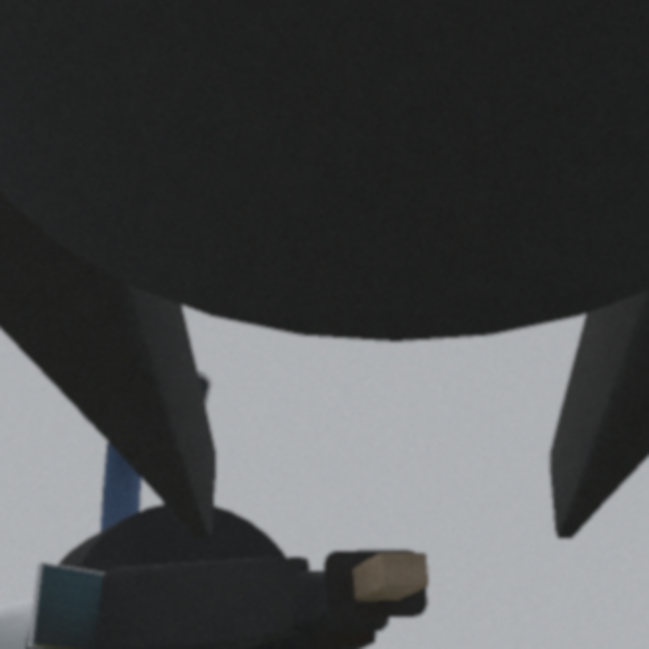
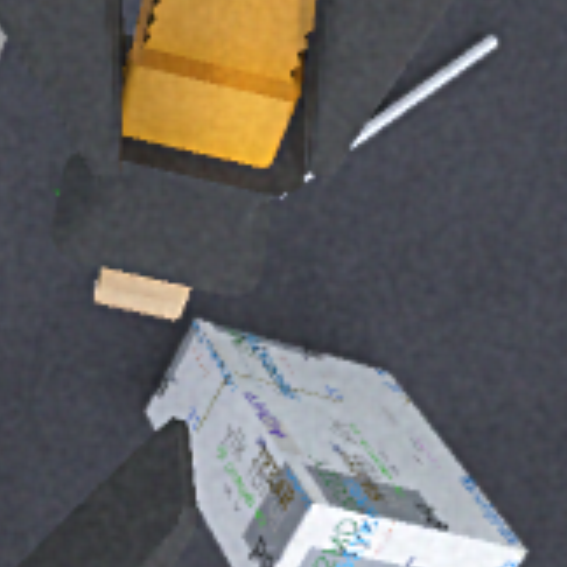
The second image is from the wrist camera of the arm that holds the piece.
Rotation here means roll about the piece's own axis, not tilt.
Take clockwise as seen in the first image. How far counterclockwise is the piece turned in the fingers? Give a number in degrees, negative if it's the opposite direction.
9
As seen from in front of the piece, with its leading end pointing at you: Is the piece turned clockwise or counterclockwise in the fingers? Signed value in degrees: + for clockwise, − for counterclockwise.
-9
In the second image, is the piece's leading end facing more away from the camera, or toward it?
Away
